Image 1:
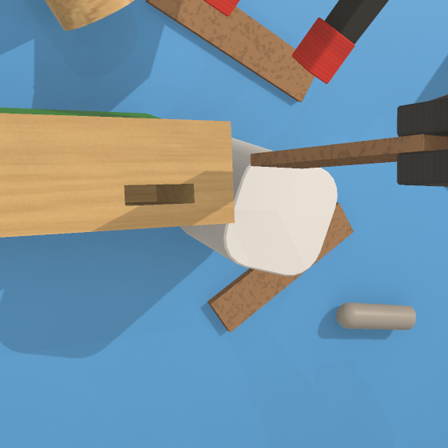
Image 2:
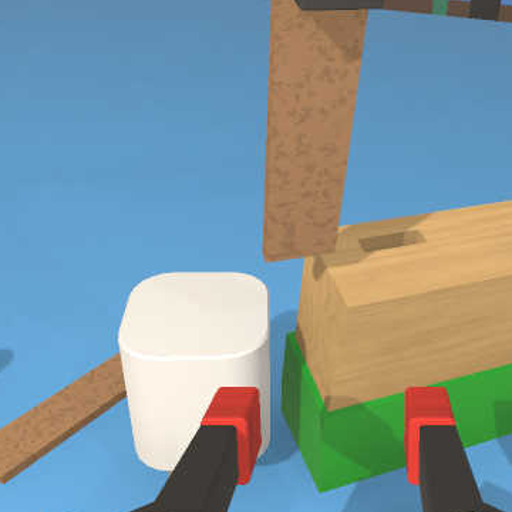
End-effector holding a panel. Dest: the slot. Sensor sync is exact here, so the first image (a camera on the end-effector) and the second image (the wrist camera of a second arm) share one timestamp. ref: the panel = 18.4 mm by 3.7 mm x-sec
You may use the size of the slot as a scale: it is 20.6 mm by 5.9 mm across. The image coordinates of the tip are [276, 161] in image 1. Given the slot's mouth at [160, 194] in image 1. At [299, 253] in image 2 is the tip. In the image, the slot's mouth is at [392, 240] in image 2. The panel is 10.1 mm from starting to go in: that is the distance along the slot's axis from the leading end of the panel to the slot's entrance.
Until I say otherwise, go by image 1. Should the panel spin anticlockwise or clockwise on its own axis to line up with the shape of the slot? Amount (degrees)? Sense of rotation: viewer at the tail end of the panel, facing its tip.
3° anticlockwise

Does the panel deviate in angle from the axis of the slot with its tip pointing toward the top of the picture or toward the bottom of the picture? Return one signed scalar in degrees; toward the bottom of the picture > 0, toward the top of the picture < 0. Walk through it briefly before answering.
Tip at [276, 161]
50 mm back along its center line: [376, 152]
If it were straight, that would be at [372, 156]
The difference has a component of 4.0 px toward the top of the picture
At about 3.9 px/mm, that's 4.0 / 3.9 = 1.0 mm
Its tail end leans asin(1.0 / 50) = 1° that way, so its tip points toward the bottom of the picture
Answer: 1

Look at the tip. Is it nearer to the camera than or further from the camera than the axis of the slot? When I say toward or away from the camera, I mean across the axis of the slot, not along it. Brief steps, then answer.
Image 1: tip at [276, 161], slot at [160, 194]
Image 2: tip at [299, 253], slot at [392, 240]
Let g be the gap along the axis, d the offset away from image 1's camera, and s the offset downward in image 1
s ≈ -9.1 mm
In image 1 it looks 34.1 mm out along the axis: 0.35 g + 0.94 d + 0.05 s = 34.1
In image 2 it looks -8.7 mm out along the axis: 0.77 g - 0.35 d + 0.53 s = -8.7
Solving: g = 10.0 mm, d = 33.0 mm
Answer: further

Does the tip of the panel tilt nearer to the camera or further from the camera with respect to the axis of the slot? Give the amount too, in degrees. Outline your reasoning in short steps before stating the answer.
If it were straight, the panel would be seen about 29° from end-on
It's seen about 31° from end-on
Its tail end leans 31 - 29 = 2° further from the camera, so its tip points nearer to the camera
Answer: 2° nearer

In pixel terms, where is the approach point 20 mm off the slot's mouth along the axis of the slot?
[187, 195]

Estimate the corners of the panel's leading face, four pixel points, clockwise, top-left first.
[250, 153], [301, 157], [301, 168], [250, 166]

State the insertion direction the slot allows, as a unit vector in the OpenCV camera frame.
[-0.64, -0.05, 0.77]

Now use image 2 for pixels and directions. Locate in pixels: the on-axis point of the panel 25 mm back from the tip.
[305, 175]

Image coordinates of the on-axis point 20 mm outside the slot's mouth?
[405, 186]

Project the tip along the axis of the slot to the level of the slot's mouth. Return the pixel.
[295, 281]

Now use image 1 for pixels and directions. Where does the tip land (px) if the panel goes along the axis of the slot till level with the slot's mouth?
[261, 162]
